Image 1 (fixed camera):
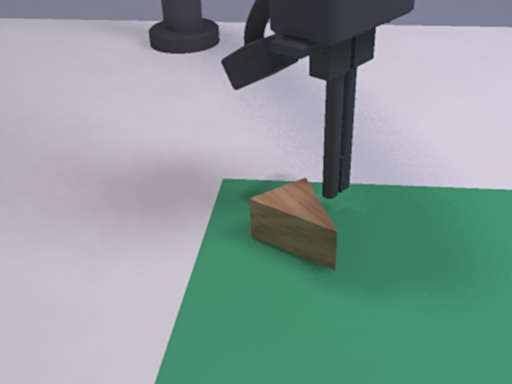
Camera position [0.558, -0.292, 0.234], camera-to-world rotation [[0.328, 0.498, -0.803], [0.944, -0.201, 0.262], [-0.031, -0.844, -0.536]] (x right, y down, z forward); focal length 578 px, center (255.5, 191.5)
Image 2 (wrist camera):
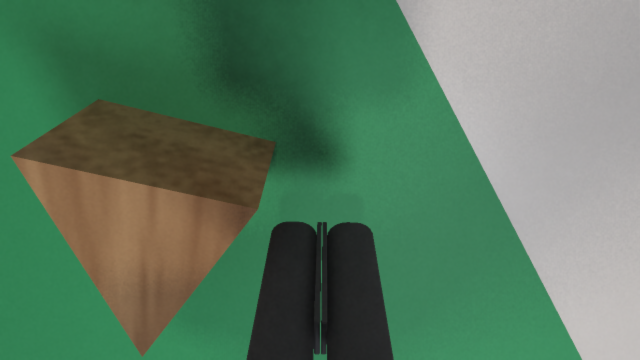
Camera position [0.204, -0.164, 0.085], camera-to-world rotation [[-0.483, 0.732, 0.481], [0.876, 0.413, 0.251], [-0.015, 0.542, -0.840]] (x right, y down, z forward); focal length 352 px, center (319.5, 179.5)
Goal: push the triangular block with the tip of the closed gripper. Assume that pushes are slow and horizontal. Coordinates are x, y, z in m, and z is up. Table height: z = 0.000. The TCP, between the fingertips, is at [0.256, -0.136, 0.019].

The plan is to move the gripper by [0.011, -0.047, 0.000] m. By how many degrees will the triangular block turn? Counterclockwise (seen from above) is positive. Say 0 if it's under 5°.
58

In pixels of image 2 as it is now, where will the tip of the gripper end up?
[118, 191]

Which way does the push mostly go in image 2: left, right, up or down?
left

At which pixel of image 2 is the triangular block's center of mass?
[166, 215]

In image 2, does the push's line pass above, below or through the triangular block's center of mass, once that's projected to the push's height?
Above it

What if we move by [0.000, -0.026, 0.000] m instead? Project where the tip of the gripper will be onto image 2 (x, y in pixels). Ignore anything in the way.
[225, 195]

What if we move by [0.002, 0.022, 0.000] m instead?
[390, 273]

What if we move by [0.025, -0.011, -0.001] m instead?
[244, 278]

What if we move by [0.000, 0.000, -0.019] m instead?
[322, 193]

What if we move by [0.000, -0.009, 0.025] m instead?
[275, 311]
